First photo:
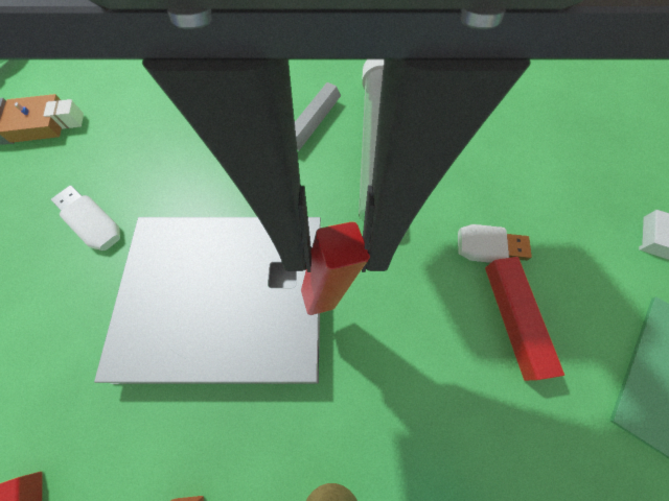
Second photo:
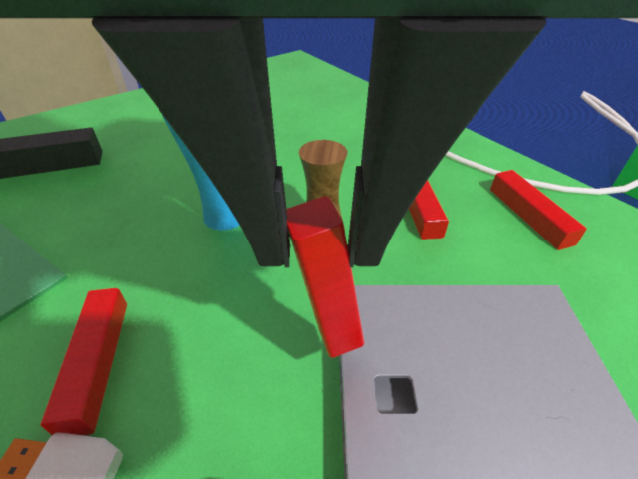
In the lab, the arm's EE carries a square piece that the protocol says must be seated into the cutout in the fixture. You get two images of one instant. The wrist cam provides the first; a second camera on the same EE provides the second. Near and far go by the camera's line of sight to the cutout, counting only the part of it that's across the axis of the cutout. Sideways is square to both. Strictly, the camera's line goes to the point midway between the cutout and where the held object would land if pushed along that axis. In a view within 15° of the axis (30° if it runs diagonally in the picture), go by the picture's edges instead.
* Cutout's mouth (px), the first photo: [282, 274]
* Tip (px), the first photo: [318, 298]
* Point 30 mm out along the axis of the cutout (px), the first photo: [270, 248]
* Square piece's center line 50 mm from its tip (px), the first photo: [340, 248]
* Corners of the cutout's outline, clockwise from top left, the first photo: [269, 261], [297, 261], [295, 287], [267, 287]
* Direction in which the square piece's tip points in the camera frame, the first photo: [-0.17, 0.41, 0.90]
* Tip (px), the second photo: [341, 337]
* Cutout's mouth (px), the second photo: [395, 393]
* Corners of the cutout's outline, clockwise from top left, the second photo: [373, 375], [411, 375], [418, 413], [377, 413]
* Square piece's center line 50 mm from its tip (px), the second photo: [314, 225]
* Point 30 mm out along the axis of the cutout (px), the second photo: [409, 342]
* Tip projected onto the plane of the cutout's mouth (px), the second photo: [340, 354]
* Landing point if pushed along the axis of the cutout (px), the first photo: [319, 304]

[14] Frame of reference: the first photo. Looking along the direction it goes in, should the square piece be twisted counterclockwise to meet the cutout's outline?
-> No.

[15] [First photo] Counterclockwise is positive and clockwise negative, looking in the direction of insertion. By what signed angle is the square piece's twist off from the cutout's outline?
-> +17°

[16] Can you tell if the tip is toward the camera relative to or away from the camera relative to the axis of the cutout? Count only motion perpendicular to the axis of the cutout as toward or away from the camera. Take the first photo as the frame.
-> Toward

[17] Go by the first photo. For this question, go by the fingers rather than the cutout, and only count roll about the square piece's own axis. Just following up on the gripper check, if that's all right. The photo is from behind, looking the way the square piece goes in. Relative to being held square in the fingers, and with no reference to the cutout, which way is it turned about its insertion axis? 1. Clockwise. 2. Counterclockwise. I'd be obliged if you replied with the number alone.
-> 2

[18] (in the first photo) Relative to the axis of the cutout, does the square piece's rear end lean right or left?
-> Right

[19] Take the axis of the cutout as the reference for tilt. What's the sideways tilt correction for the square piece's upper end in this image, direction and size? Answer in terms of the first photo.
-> Left, 10°

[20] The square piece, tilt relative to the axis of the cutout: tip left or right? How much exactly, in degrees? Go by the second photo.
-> Right, 9°

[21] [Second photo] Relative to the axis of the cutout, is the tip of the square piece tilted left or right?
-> Right

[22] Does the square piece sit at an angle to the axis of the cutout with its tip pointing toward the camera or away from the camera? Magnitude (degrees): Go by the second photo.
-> Away, 3°

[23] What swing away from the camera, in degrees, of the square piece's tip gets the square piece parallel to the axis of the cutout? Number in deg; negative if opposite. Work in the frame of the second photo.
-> -3

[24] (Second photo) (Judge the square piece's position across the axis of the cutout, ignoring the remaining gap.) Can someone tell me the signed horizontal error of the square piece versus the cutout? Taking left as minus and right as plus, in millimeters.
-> -20.0 mm

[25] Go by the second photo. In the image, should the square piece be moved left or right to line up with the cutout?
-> Right
